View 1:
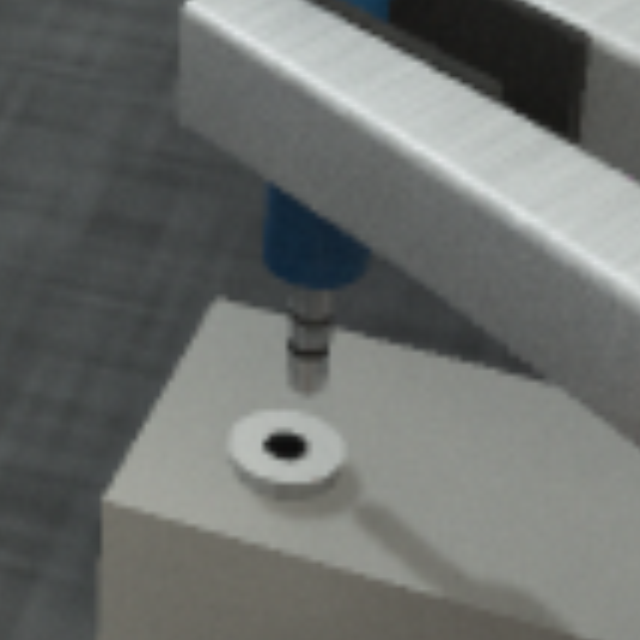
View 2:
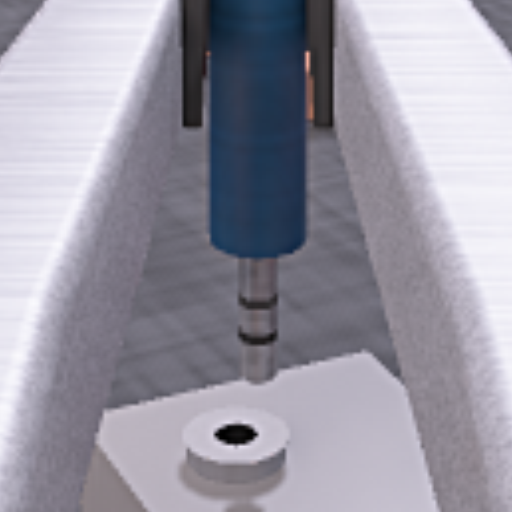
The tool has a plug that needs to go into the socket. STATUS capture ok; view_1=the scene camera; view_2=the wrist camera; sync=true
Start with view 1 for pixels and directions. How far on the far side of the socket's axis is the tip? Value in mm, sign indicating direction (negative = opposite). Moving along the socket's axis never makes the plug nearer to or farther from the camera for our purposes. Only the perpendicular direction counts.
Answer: 2

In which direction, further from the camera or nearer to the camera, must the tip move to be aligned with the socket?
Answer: Nearer

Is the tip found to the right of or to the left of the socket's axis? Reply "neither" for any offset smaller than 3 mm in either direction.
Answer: neither
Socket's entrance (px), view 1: (286, 446)
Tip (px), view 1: (306, 385)
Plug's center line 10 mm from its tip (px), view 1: (312, 294)
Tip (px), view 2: (258, 378)
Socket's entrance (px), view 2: (236, 434)
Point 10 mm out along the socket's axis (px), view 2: (235, 336)
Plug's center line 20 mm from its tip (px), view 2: (258, 176)
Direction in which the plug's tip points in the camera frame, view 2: [0.00, 0.97, 0.23]
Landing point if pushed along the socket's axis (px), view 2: (258, 434)
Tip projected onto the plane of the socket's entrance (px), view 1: (302, 436)
